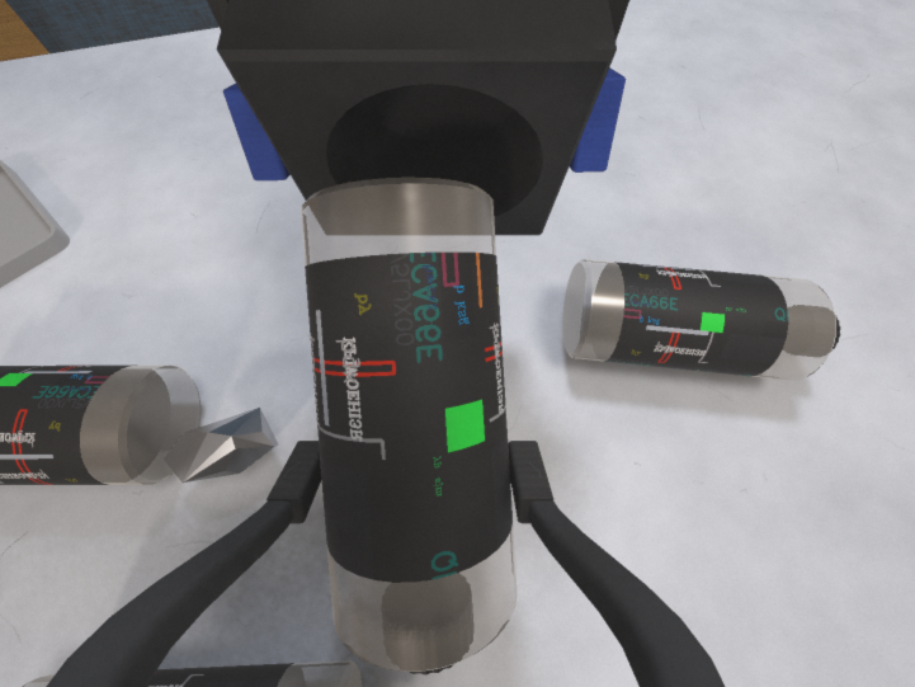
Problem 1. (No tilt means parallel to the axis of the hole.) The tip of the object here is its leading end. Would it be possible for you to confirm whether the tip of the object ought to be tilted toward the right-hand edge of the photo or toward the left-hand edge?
It ought to be tilted toward the right-hand edge.
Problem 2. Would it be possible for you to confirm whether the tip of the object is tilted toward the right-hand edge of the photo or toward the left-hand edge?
It is tilted toward the left-hand edge.
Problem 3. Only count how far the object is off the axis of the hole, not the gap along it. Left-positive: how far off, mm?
10.5 mm
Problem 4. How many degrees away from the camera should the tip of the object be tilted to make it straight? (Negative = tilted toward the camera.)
20.7°
